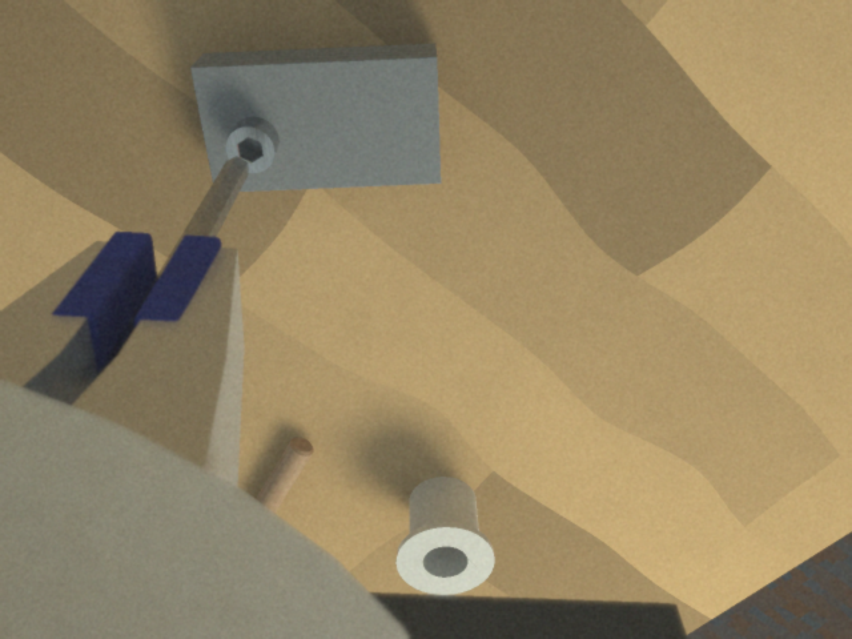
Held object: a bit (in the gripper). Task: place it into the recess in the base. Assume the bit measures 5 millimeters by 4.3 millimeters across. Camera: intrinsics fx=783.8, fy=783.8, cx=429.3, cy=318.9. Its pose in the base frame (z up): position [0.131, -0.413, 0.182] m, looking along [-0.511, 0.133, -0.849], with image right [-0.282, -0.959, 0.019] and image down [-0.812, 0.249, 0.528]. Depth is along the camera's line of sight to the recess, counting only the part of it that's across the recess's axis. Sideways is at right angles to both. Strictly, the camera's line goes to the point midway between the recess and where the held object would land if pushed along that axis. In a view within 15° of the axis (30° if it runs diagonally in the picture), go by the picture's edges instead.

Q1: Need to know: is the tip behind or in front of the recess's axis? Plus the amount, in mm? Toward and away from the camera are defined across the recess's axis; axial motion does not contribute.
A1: 0 mm
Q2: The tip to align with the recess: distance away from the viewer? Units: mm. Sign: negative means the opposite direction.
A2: 0
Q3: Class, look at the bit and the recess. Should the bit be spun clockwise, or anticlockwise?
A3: anticlockwise
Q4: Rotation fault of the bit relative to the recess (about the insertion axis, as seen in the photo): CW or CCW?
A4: CW
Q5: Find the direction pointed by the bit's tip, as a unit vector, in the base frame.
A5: [-0.01, -0.01, -1.00]
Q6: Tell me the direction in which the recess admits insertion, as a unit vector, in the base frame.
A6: [0.00, 0.00, -1.00]
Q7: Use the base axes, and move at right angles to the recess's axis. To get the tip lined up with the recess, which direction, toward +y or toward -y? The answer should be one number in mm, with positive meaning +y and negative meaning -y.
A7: 0
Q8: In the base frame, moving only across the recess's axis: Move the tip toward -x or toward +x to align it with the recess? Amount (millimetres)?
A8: -x, 1 mm
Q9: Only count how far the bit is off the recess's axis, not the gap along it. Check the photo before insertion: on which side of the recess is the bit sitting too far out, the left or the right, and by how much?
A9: The left, 1 mm
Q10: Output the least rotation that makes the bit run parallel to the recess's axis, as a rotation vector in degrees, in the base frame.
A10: [0, -1, 0]
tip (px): [237, 167]
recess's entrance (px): [250, 150]
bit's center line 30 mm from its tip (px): [202, 230]
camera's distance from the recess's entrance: 17.5 cm
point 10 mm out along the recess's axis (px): [241, 167]
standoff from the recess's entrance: 12 mm
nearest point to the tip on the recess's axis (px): [240, 170]
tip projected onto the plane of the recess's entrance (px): [248, 147]
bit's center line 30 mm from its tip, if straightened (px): [204, 232]
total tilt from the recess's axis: 1°
